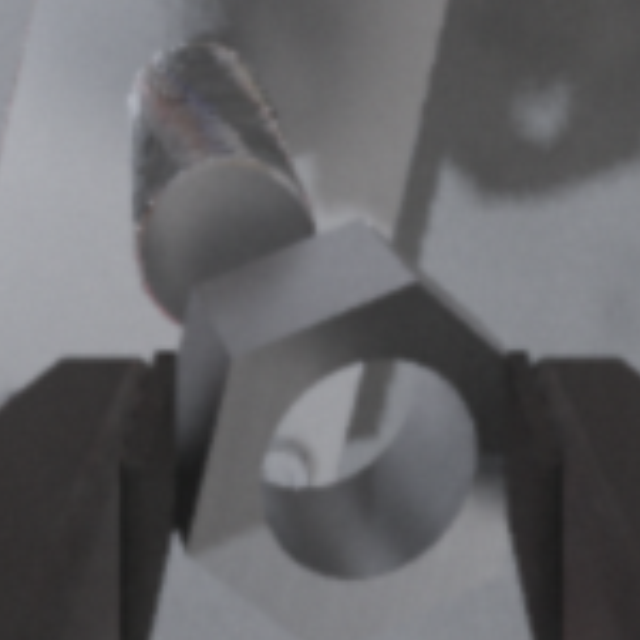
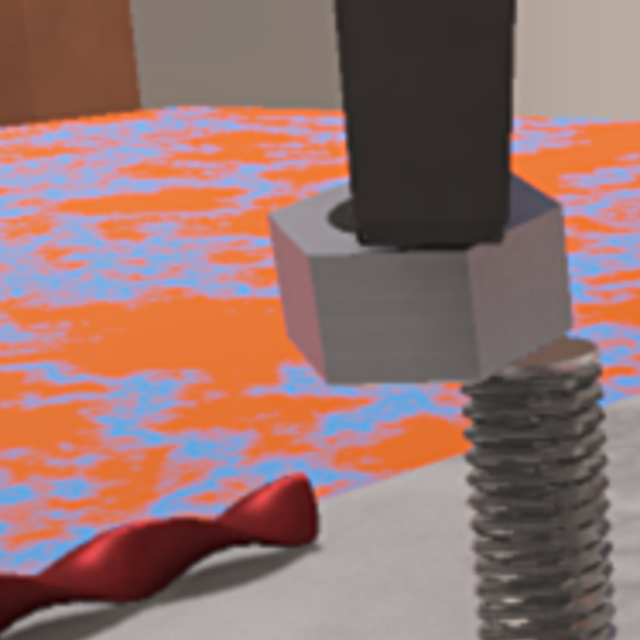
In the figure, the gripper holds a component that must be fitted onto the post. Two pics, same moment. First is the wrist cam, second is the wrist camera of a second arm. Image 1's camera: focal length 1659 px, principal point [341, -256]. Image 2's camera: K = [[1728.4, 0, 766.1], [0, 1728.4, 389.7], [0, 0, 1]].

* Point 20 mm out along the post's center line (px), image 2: [515, 101]
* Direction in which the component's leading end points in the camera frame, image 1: [-0.30, -0.09, 0.95]
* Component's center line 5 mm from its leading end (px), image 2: [422, 274]
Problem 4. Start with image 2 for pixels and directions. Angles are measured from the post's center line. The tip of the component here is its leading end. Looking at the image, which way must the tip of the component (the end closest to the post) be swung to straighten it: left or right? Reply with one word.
left
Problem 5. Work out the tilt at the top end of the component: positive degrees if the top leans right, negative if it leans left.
-2°
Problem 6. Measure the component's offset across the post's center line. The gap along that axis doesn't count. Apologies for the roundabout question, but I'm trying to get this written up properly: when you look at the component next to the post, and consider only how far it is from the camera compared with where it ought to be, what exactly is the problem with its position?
It's too close to the camera
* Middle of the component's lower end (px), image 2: [430, 335]
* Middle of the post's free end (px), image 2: [530, 349]
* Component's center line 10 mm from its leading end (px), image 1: [369, 468]
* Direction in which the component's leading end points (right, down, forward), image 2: [0.03, 0.91, 0.41]
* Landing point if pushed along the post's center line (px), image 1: [312, 368]
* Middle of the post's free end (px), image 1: [227, 250]
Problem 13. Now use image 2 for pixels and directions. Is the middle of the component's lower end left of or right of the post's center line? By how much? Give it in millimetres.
Left, 7.7 mm
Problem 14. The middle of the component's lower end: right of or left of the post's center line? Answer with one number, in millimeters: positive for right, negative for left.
-7.7
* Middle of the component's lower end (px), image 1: [318, 387]
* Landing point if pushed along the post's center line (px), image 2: [432, 372]
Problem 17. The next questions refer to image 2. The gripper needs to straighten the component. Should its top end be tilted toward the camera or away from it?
away
